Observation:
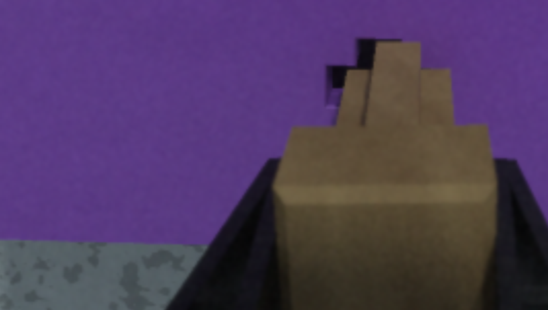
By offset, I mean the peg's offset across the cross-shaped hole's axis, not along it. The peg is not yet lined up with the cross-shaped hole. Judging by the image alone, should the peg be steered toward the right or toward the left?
Toward the left
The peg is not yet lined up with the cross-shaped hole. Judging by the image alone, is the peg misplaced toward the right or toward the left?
Toward the right
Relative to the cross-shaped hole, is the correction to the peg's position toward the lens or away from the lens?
Away from the lens
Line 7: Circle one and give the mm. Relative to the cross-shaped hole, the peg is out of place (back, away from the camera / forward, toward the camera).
Forward, toward the camera, 0.7 mm
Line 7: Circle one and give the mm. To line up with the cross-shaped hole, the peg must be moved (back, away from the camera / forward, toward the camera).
Back, away from the camera, 0.7 mm
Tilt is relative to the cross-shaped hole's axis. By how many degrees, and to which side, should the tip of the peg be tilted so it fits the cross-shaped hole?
1.7° to the right
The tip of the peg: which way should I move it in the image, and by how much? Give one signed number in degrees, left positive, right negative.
-1.7°
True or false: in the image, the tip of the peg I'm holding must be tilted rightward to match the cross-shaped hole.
True
